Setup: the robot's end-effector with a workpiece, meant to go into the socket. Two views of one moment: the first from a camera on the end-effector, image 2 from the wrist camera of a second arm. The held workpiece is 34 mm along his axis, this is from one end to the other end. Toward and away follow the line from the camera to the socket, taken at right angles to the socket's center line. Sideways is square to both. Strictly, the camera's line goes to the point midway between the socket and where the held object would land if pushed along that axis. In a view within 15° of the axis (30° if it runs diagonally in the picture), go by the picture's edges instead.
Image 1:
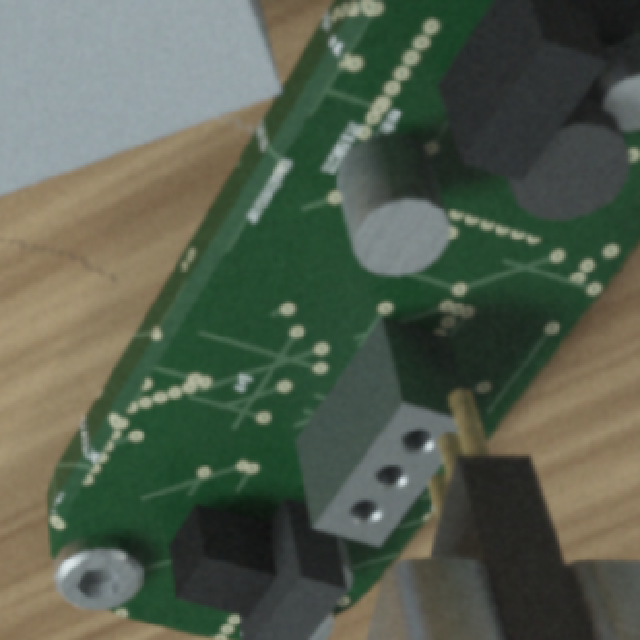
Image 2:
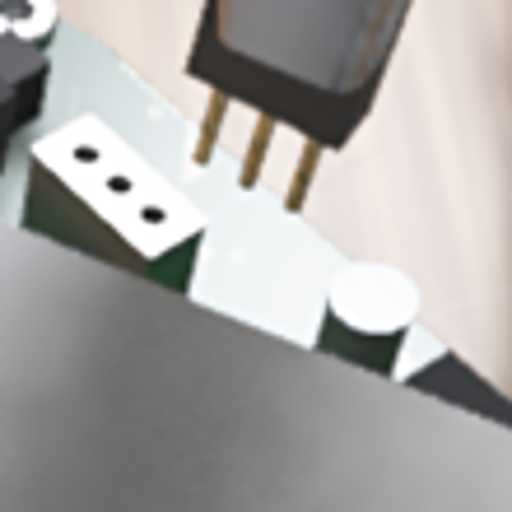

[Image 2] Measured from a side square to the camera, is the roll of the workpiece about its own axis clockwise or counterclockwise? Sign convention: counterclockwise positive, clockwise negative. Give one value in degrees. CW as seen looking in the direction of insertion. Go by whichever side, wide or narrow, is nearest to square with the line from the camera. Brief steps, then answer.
Across its tip, its midline runs from (192, 155) to (300, 211)
Square to the camera, that would run from (186, 165) to (306, 201)
So it's rolled about 15° clockwise
Final answer: -15
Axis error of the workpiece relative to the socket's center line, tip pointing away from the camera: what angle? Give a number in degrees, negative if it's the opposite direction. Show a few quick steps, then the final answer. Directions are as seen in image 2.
Tip at (246, 183)
10 mm back along its center line: (283, 74)
If it were straight, that would be at (275, 71)
The difference has a component of 1.3 px towards the camera
At about 11.15 px/mm, that's 1.3 / 11.15 = 0.1 mm
Its tail end leans asin(0.1 / 10) = 1° that way, so its tip points away from the camera
Final answer: +1
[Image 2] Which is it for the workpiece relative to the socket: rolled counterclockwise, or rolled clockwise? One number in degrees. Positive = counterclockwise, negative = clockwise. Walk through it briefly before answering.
Across its tip, its midline runs from (192, 155) to (300, 211)
Matched to the socket, that would run from (205, 144) to (288, 222)
So it's rolled about 19° counterclockwise
Final answer: +19
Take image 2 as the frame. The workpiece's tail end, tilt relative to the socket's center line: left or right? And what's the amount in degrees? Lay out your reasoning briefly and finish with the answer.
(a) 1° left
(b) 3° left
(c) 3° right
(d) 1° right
Tip at (246, 183)
10 mm back along its center line: (283, 74)
If it were straight, that would be at (275, 71)
The difference has a component of 7.8 px right
At about 15.81 px/mm, that's 7.8 / 15.81 = 0.5 mm
Its tail end leans asin(0.5 / 10) = 3° that way, so its tip points left
Final answer: c
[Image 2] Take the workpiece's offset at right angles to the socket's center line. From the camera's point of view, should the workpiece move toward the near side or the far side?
Toward the far side.
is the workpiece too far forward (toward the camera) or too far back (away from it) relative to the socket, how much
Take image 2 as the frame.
too far forward, 3.9 mm
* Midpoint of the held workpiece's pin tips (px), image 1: (449, 440)
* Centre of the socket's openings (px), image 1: (391, 477)
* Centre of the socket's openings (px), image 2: (119, 184)
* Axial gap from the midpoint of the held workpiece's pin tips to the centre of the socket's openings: 6.3 mm
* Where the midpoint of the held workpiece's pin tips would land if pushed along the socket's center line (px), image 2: (229, 249)
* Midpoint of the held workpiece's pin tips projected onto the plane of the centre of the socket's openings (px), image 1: (432, 375)
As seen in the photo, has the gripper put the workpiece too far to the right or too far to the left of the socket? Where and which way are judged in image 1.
It has put it too far to the right.
